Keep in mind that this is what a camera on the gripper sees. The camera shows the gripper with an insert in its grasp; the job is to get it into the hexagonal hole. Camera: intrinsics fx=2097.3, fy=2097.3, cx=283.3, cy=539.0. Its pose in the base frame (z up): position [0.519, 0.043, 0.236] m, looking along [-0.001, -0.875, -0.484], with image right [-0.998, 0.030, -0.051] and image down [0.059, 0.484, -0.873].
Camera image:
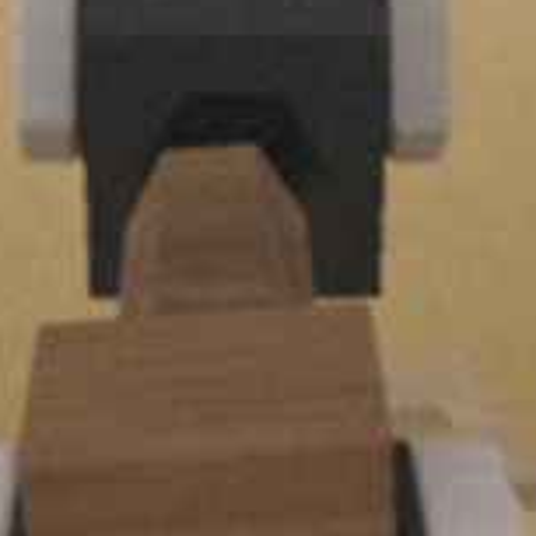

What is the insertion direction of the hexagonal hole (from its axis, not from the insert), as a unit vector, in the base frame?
[0.00, -1.00, 0.01]
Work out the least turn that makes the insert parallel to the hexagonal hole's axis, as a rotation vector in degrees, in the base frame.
[0, 0, 0]
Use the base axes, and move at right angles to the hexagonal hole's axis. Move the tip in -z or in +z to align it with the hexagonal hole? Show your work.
Move right ≈ 2.5 mm, along [-1.00, 0.00, -0.05]
Move away from the camera ≈ -2.5 mm, along [0.05, -0.01, -1.00]
z: 2.5 × -0.05 + -2.5 × -1.0 = 2.4 mm
Final answer: +z
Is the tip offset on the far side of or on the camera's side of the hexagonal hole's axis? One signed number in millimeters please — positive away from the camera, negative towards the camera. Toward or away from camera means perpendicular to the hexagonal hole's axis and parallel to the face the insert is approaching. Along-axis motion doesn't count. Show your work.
Tip at (215,219), hexagonal hole at (235,171)
Gap along the axis ≈ 9.9 mm
Pushed straight in, it lands at (215,190)
Its miss has a component of 19.1 px away from the camera
Scale that way ≈ 7.75 px/mm
Offset = 19.1 / 7.75 = 2.5 mm
Final answer: 2.5
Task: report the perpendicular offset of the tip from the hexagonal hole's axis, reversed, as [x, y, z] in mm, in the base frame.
[-2.6, 0.0, 2.3]
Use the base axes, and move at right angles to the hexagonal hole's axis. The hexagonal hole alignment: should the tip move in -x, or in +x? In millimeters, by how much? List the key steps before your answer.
Move right ≈ 2.5 mm, along [-1.00, 0.00, -0.05]
Move away from the camera ≈ -2.5 mm, along [0.05, -0.01, -1.00]
x: 2.5 × -1.0 + -2.5 × 0.05 = -2.6 mm
Final answer: -x, 2.6 mm
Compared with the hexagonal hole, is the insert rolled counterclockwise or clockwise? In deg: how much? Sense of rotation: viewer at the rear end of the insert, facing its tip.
counterclockwise, 4 degrees
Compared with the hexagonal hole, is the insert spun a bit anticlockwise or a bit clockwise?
anticlockwise
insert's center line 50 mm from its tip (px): (216,400)
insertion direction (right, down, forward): [-0.03, -0.49, 0.87]
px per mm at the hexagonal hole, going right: 8.1
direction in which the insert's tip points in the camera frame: [-0.03, -0.49, 0.87]
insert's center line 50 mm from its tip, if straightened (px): (216,400)
